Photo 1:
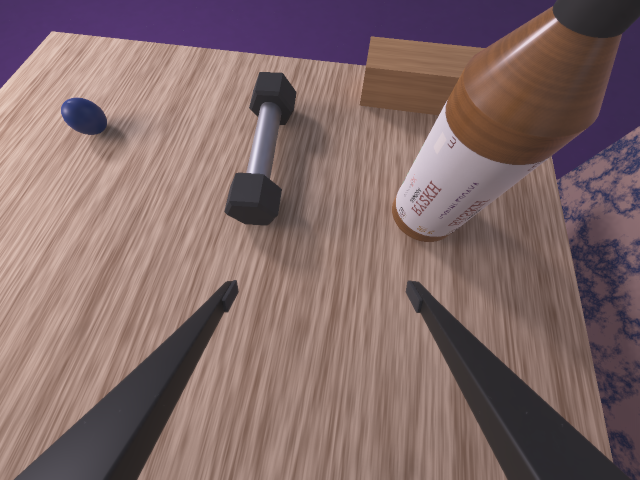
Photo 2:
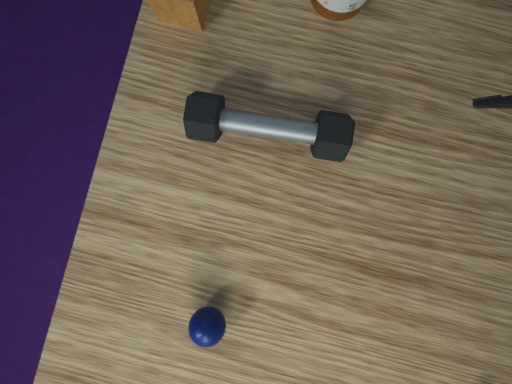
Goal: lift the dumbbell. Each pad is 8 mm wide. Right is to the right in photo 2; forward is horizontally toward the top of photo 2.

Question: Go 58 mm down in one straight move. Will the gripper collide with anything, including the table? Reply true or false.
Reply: false
